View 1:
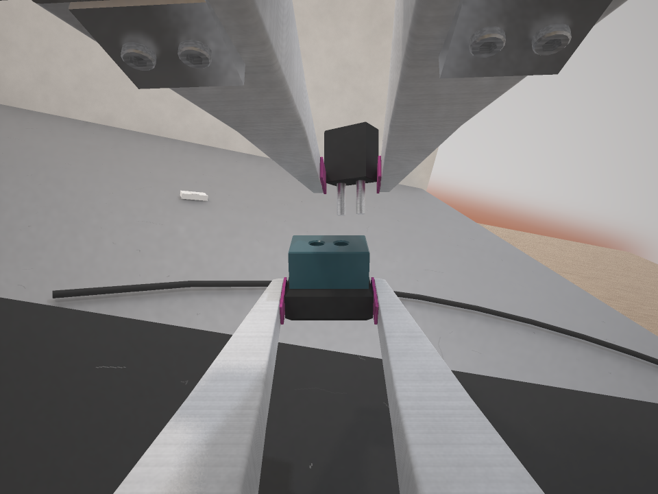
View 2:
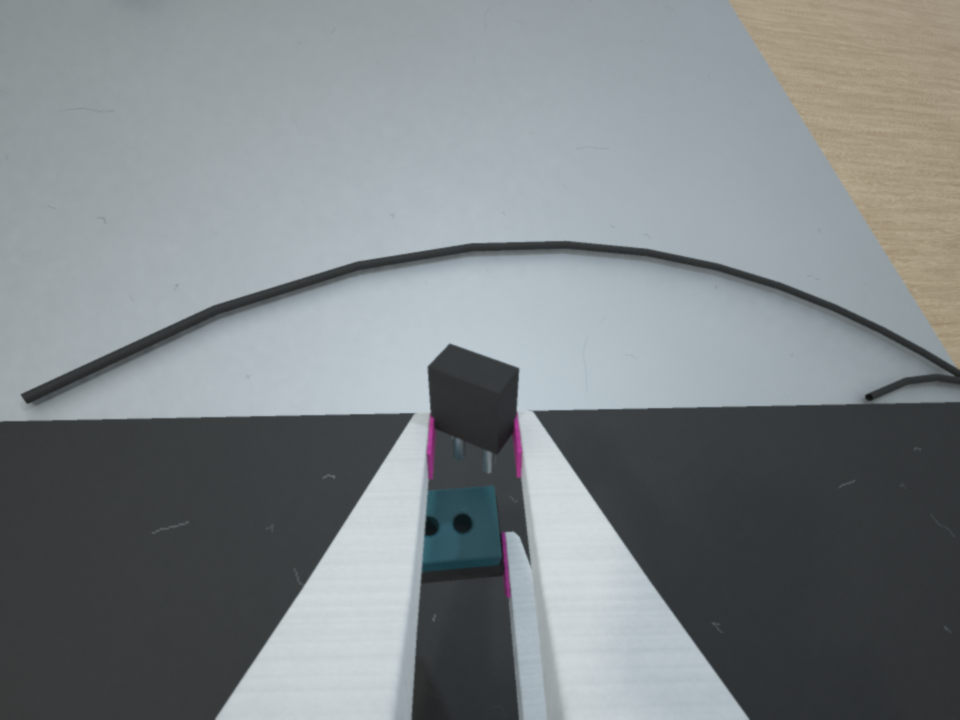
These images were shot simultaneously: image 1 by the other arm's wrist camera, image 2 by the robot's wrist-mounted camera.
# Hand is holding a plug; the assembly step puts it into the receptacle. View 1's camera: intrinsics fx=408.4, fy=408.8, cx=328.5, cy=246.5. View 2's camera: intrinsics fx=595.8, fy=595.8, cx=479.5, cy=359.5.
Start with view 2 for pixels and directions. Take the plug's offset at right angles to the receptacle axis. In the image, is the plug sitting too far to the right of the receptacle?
Yes
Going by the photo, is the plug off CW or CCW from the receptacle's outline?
It's off 35° CW.
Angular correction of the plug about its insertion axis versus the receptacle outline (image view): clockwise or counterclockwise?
counterclockwise
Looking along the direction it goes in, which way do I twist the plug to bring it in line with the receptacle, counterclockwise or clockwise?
Twist it 35° counterclockwise.
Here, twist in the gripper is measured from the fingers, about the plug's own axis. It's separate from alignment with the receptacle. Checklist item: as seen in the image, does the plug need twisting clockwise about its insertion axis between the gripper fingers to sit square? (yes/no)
No
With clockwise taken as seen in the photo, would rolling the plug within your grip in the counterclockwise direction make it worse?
No
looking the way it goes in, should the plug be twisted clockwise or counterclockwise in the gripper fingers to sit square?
counterclockwise
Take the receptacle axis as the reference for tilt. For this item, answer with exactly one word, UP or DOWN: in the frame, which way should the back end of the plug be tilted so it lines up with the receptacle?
DOWN
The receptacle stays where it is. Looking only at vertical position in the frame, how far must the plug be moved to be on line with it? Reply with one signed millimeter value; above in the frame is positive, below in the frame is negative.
-13.6 mm
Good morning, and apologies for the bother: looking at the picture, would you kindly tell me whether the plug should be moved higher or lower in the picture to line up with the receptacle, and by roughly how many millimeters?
Lower, by 13.6 mm
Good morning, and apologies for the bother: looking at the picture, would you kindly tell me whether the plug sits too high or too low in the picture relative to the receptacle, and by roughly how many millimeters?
Too high, by 13.6 mm
